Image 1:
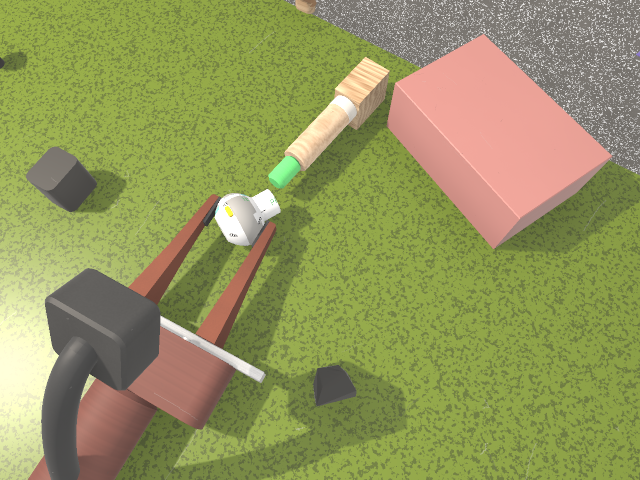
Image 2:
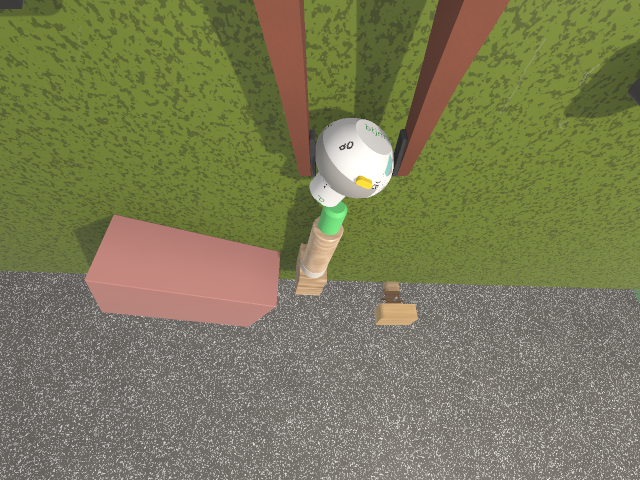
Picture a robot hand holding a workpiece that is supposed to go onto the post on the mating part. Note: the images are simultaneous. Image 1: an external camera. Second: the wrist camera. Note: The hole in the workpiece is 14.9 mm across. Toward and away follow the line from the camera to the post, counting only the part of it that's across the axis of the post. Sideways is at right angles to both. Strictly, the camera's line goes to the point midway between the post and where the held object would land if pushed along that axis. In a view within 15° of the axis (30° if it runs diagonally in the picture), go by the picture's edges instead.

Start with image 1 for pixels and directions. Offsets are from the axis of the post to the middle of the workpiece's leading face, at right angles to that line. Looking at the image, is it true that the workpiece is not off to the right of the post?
No

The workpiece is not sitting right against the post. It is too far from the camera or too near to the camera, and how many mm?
Too near to the camera, by 3.6 mm.

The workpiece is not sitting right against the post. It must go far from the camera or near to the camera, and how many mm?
Far from the camera, by 3.6 mm.

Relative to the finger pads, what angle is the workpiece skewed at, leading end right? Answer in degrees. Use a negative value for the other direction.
30.1

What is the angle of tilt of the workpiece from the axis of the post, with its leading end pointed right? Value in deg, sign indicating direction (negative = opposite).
18.0

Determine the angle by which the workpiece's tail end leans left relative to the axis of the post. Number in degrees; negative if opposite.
18.0
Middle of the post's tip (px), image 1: (274, 183)
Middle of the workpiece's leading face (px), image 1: (274, 200)
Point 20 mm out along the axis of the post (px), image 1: (256, 202)
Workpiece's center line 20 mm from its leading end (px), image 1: (249, 214)
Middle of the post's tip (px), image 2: (336, 206)
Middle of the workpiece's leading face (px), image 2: (324, 192)
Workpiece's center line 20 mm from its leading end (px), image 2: (345, 168)
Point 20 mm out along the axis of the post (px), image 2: (345, 182)
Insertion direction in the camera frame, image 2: [-0.17, 0.49, 0.85]
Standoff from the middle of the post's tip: 11.0 mm
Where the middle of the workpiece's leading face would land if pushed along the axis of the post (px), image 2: (321, 204)
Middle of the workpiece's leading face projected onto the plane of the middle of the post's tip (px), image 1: (284, 189)
